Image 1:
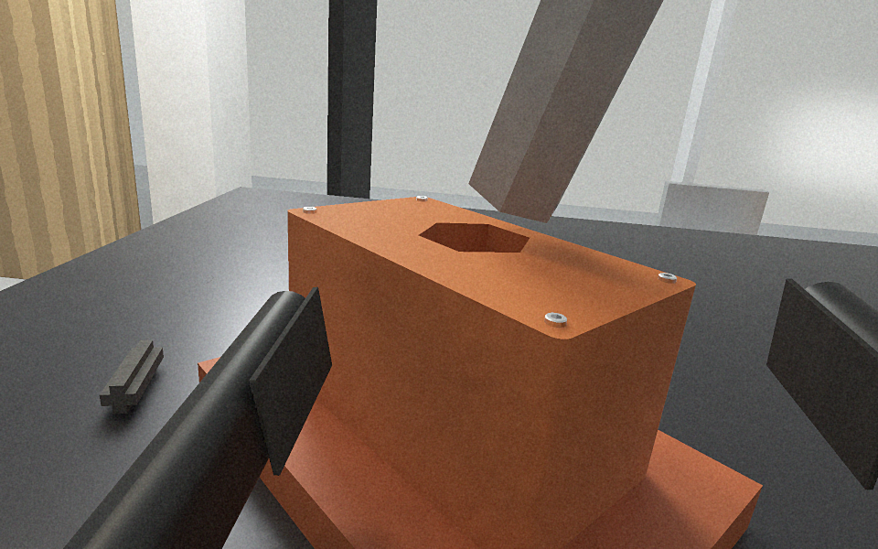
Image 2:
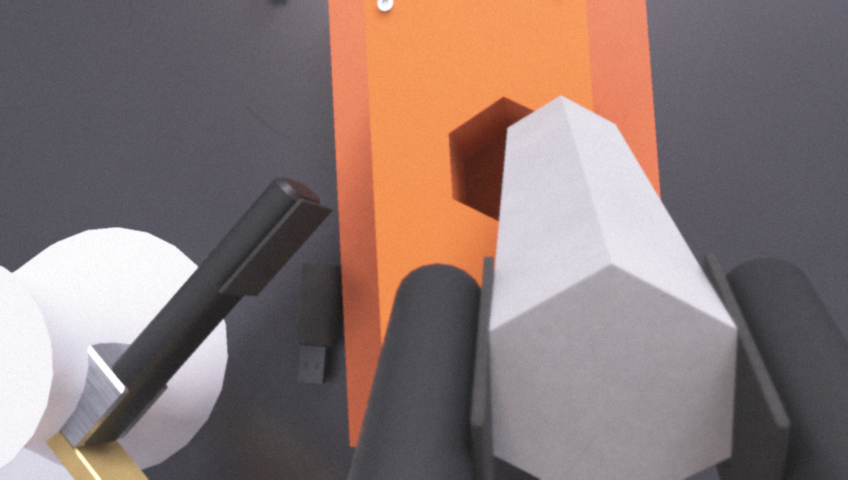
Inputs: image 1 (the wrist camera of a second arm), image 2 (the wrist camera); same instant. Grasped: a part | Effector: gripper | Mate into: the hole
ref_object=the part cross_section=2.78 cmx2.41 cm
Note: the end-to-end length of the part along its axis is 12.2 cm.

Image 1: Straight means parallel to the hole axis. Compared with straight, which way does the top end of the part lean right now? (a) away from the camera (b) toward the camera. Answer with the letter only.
b
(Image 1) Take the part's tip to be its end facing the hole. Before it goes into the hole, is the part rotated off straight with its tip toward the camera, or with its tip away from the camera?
It's rotated with its tip away from the camera.
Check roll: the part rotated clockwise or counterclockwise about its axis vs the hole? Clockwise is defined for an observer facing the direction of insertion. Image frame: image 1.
Clockwise
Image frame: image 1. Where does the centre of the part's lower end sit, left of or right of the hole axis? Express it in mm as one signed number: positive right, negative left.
9.4
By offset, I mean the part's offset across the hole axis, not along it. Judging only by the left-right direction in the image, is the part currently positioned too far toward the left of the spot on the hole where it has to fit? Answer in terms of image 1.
No
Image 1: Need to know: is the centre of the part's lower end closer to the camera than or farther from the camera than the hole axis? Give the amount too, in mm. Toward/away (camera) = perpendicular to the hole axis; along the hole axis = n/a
8.6 mm farther
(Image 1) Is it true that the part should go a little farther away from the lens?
No
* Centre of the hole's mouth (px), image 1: (475, 236)
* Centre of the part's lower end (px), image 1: (514, 195)
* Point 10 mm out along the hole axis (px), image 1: (479, 201)
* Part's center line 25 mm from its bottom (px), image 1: (551, 112)
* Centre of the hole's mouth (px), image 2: (507, 161)
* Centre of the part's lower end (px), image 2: (561, 156)
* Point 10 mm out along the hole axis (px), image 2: (505, 155)
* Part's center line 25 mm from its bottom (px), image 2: (566, 180)
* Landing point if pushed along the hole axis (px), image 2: (560, 163)
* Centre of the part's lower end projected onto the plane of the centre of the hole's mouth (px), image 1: (509, 232)
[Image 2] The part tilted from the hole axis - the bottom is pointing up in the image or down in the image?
Up
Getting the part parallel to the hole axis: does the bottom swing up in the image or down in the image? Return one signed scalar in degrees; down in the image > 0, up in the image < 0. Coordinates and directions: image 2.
21
